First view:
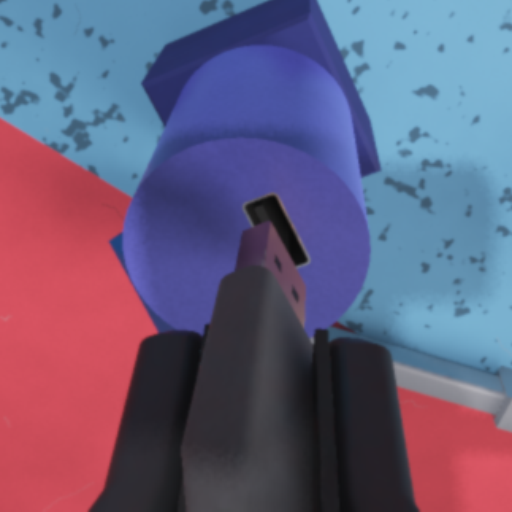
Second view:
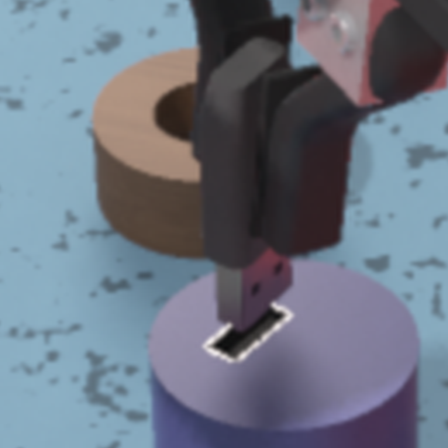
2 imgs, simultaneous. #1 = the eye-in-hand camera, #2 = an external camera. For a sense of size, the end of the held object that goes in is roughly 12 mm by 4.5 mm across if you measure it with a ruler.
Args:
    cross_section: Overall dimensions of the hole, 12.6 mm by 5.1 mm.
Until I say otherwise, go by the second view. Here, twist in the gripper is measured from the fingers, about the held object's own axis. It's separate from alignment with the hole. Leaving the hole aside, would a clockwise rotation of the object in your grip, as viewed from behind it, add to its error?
No
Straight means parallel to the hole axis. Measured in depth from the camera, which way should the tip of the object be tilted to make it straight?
Toward the camera
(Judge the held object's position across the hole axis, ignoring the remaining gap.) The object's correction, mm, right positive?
-1.0 mm
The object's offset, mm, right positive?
1.0 mm
